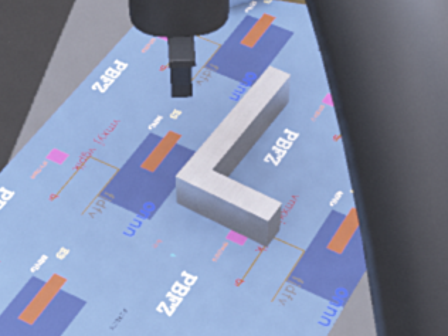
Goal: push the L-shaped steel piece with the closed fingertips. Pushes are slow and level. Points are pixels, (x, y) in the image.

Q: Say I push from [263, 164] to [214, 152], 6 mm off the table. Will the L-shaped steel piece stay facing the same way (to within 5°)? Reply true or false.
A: false
